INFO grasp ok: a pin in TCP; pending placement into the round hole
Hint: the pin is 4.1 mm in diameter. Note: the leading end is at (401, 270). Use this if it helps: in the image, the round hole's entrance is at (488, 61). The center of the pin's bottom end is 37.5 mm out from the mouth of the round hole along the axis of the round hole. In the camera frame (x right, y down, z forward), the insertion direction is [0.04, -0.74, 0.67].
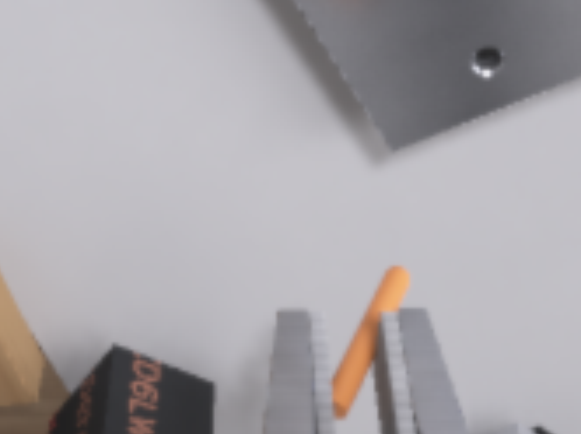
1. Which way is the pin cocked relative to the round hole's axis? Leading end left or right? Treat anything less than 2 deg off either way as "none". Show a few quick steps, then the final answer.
Leading end at (401, 270)
20 mm back along its center line: (353, 367)
If it were straight, that would be at (412, 375)
The difference has a component of 56.6 px left
At about 7.12 px/mm, that's 56.6 / 7.12 = 7.9 mm
Its rear end leans asin(7.9 / 20) = 23° that way, so its leading end points right
So: Right
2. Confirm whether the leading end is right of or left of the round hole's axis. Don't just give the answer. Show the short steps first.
Leading end at (401, 270), round hole at (488, 61)
Gap along the axis ≈ 37.5 mm
Pushed straight in, it lands at (381, 115)
Its miss has a component of 115.7 px left
Scale that way ≈ 5.72 px/mm
Offset = 115.7 / 5.72 = 20.2 mm
So: Left
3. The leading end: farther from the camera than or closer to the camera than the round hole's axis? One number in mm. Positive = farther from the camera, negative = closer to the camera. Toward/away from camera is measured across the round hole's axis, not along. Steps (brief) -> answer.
Leading end at (401, 270), round hole at (488, 61)
Gap along the axis ≈ 37.5 mm
Pushed straight in, it lands at (381, 115)
Its miss has a component of 33.6 px farther from the camera
Scale that way ≈ 4.56 px/mm
Offset = 33.6 / 4.56 = 7.4 mm
So: 7.4
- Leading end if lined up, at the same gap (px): (528, 212)
